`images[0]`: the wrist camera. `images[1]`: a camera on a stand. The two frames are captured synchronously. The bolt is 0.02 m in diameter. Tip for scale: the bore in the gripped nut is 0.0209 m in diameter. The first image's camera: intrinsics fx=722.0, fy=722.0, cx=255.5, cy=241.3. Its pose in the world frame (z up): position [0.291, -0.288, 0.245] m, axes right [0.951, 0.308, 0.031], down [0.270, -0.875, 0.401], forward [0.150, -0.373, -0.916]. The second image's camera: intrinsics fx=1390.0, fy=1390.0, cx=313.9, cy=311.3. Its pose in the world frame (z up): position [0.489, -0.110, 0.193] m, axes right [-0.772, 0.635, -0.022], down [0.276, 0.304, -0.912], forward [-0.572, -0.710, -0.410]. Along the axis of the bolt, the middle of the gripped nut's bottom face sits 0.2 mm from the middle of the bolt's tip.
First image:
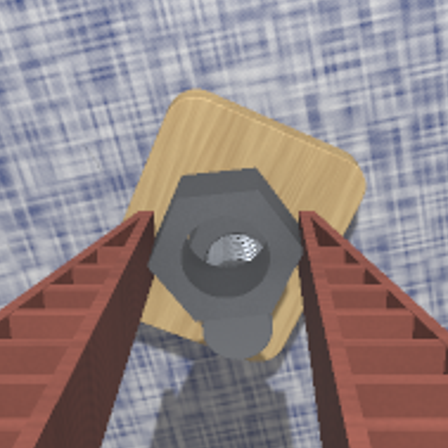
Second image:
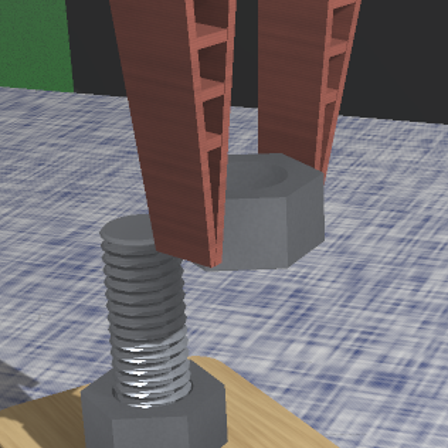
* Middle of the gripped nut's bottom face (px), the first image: (226, 230)
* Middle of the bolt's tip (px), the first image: (237, 330)
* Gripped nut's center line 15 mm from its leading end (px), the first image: (225, 254)
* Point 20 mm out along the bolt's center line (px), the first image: (238, 372)
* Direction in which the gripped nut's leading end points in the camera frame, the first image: [-0.03, -0.40, 0.92]
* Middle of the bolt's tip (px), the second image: (140, 226)
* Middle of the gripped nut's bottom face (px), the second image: (245, 244)
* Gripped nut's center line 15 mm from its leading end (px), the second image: (243, 183)
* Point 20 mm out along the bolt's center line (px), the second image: (133, 148)
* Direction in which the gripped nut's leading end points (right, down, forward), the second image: [0.02, 0.91, 0.41]
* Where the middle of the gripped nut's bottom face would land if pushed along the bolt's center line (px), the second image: (245, 245)
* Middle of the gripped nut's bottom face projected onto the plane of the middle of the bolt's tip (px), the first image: (226, 230)
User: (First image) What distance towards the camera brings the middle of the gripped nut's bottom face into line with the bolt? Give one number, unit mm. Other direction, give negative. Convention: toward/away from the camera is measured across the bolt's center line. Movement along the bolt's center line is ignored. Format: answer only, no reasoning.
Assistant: -30
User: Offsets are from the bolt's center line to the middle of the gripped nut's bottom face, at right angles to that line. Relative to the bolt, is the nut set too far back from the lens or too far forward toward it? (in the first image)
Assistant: Too far forward toward the lens, 30 mm.
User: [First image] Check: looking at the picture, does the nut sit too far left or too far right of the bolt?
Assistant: Too far left
